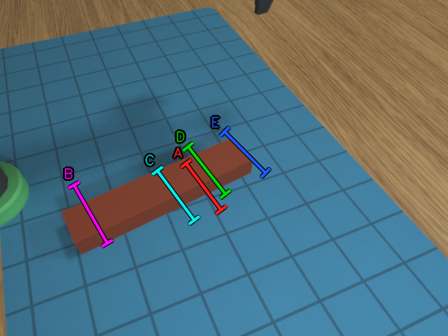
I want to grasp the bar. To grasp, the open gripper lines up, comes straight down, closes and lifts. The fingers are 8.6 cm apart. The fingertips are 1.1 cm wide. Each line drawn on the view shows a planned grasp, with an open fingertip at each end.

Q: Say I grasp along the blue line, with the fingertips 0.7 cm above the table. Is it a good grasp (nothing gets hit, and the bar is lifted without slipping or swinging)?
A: No
